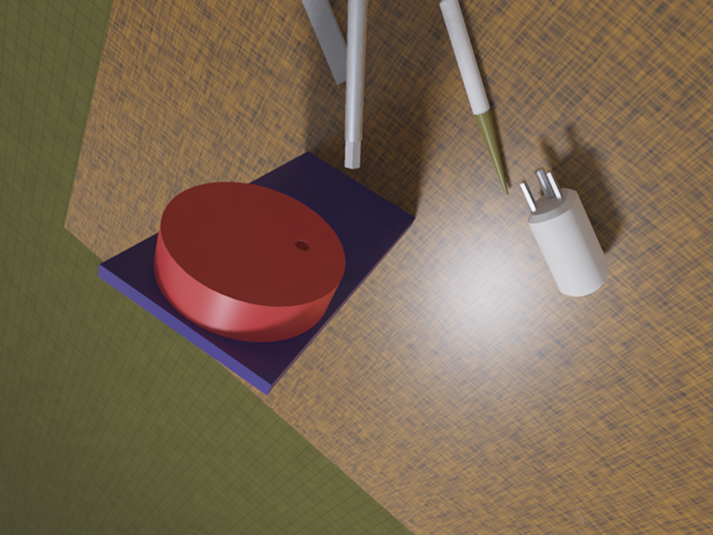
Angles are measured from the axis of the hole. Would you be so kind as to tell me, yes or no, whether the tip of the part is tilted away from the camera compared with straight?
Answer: No
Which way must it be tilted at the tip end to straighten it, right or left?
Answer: left
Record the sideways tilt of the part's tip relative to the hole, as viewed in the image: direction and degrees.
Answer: Right, 21°
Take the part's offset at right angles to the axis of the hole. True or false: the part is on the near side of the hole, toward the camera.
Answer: False
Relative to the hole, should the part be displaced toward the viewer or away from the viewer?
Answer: Toward the viewer
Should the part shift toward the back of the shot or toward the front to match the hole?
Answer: Toward the front
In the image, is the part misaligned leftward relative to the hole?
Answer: No
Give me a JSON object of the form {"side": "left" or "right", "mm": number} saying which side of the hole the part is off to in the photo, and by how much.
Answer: {"side": "right", "mm": 6.1}
